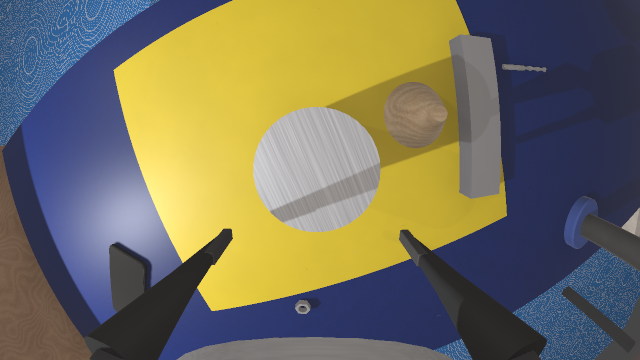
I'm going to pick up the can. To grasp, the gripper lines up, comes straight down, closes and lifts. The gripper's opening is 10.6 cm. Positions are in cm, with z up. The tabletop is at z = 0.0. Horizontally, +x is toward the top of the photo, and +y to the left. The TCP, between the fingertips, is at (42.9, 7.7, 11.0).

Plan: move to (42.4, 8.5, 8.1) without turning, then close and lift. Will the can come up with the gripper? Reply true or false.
false

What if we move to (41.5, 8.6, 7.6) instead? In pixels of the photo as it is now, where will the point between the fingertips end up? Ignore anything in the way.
(303, 234)

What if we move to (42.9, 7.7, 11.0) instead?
(315, 235)
